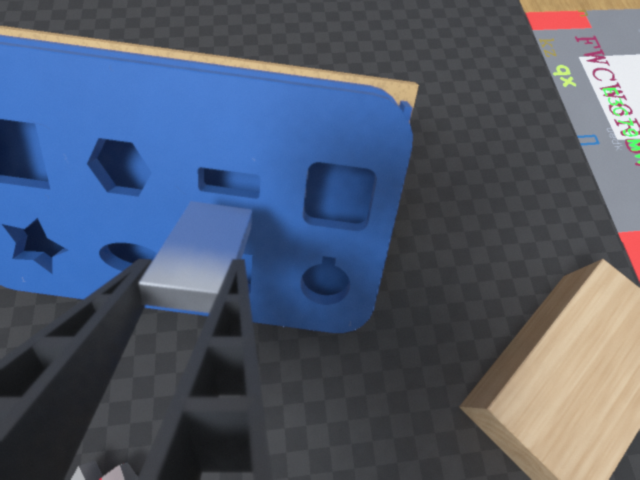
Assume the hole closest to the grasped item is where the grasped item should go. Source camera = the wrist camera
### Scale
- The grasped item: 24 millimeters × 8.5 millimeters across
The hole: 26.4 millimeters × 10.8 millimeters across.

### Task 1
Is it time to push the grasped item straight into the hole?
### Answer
Not yet. Tilt the grasped item's rear end 4° to the left and 3° toward the top of the picture, pivoting on its tip. Turn it 2° anticlockwise, as seen from its rear end. Move the grasped item 8 mm toward the top of the picture. Then push it straight in.

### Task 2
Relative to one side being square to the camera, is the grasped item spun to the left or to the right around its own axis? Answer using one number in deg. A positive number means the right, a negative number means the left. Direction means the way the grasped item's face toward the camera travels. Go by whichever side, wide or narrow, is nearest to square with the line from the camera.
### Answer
-19

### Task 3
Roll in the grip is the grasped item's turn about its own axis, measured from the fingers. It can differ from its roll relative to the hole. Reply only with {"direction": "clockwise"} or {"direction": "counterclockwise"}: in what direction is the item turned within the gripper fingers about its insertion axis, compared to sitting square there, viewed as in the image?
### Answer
{"direction": "clockwise"}

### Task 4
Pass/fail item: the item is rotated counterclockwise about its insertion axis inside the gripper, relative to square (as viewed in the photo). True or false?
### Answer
False

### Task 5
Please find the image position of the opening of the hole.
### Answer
[228, 183]

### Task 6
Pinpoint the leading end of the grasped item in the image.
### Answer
[221, 214]

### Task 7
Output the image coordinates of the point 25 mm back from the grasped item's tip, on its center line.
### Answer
[205, 249]

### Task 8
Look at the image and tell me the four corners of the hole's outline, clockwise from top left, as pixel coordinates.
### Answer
[197, 166], [260, 175], [259, 199], [198, 191]

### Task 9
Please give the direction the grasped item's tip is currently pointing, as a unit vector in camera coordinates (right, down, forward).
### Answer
[0.00, -0.53, 0.85]

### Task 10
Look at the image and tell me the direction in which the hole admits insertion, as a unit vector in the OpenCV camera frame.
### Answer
[0.06, -0.48, 0.88]

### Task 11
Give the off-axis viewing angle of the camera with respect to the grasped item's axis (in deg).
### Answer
31

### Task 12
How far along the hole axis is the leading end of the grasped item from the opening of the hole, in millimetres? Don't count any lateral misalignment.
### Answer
15 mm

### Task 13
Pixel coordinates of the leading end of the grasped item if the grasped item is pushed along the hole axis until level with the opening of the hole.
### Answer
[231, 200]
